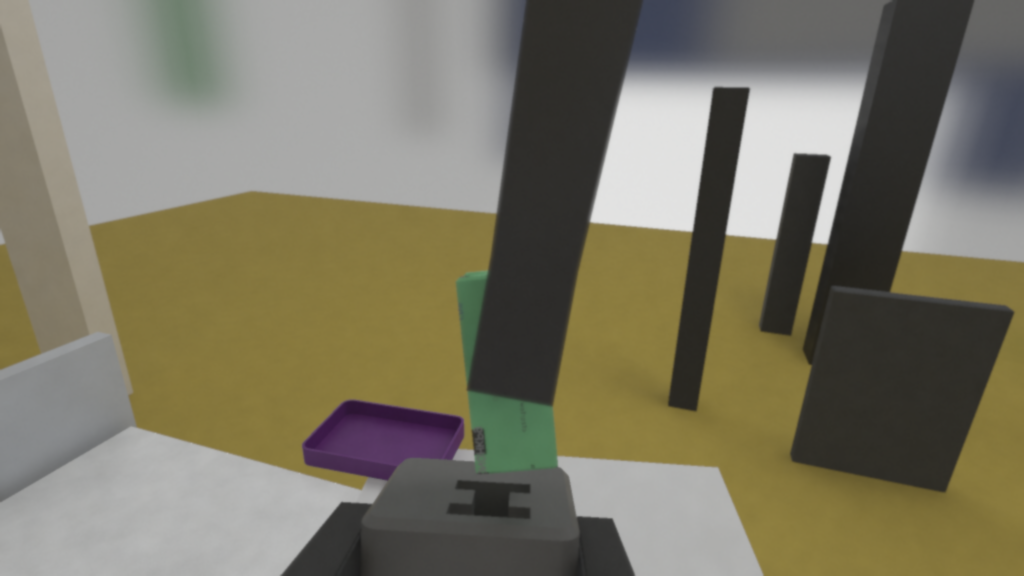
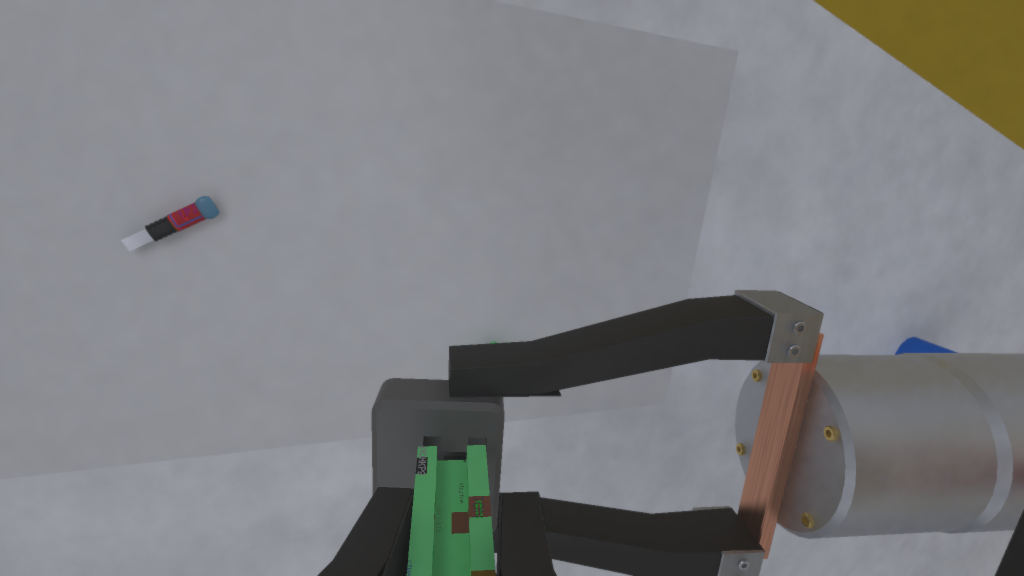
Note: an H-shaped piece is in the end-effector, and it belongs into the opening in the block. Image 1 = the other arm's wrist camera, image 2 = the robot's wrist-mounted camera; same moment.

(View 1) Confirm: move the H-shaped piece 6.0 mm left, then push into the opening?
No. Swing the H-shaped piece's rear end 8 degrees right and 3 degrees away from the camera, pivoting on its leading end. Then make that move, and slide it straight in.
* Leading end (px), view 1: [517, 455]
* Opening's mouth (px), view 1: [491, 498]
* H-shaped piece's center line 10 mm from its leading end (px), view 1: [513, 416]
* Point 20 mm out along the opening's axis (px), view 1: [494, 417]
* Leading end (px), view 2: [451, 469]
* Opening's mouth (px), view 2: [454, 464]
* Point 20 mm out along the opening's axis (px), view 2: [450, 508]
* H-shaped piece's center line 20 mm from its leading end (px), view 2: [451, 527]
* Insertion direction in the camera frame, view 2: [-0.05, -0.29, 0.96]
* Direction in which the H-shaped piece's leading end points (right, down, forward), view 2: [-0.10, -0.42, 0.90]
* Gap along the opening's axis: 10.8 mm
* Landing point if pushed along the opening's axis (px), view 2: [453, 447]
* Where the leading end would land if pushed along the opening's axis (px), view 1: [515, 499]
